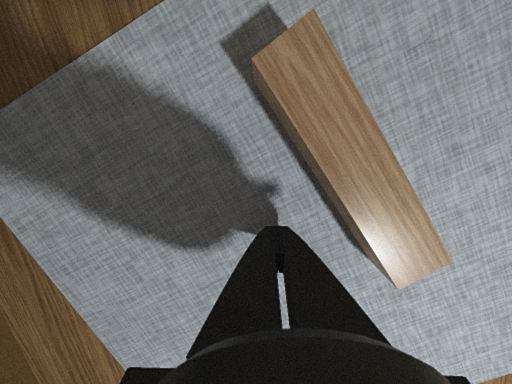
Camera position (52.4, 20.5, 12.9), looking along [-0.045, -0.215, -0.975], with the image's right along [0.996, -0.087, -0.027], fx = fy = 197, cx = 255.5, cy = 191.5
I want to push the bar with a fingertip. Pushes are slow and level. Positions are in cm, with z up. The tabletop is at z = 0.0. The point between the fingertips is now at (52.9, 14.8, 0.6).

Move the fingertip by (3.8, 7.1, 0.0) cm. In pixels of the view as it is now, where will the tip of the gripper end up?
(333, 115)

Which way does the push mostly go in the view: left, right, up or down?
up

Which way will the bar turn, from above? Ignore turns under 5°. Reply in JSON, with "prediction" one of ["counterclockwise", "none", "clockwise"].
{"prediction": "clockwise"}

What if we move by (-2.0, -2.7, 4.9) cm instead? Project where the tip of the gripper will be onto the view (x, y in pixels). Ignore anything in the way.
(243, 337)

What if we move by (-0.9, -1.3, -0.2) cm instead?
(263, 251)

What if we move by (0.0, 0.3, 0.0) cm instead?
(275, 229)

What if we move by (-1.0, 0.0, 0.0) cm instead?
(260, 235)
